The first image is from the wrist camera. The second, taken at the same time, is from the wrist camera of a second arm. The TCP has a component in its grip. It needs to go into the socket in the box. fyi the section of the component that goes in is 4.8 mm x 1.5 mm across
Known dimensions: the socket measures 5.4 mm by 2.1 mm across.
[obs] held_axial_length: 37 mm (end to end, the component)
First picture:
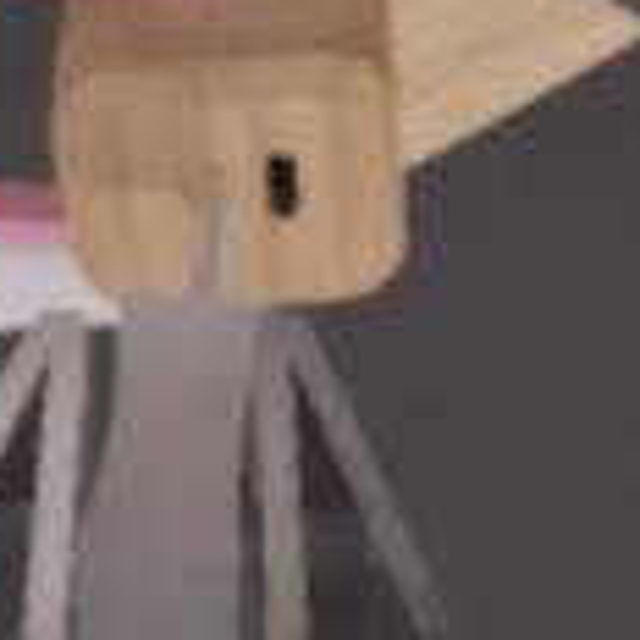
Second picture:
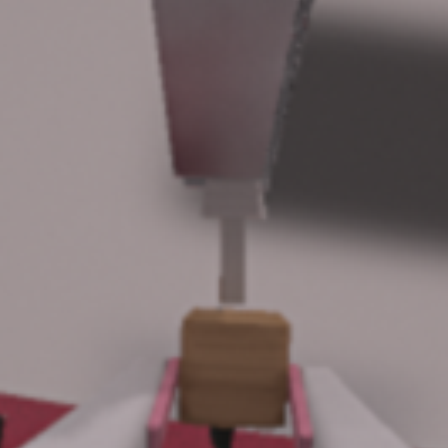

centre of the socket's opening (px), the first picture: (282, 185)
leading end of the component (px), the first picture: (218, 209)
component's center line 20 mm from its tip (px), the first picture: (186, 419)
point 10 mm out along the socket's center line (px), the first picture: (283, 289)
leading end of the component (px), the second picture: (232, 304)
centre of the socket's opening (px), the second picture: (228, 309)
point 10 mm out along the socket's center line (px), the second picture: (231, 256)
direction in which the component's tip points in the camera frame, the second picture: [-0.01, 1.00, 0.05]
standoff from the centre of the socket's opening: 1 mm
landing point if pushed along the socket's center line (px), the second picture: (232, 310)
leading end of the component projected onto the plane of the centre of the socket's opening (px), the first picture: (218, 198)
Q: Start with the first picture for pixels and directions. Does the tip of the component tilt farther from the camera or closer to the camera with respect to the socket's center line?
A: farther
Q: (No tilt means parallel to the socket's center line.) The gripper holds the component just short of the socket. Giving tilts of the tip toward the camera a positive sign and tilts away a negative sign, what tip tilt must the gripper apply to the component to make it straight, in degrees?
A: +2°
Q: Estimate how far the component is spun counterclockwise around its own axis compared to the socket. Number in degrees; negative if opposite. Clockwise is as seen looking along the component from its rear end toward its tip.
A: -7
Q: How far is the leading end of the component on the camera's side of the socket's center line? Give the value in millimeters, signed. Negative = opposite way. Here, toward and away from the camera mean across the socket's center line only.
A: -1
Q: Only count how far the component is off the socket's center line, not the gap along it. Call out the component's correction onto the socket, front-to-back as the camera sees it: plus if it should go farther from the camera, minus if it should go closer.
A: -1 mm
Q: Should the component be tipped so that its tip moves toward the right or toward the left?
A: Its tip should move toward the left.
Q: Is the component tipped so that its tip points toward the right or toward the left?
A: Its tip points toward the right.
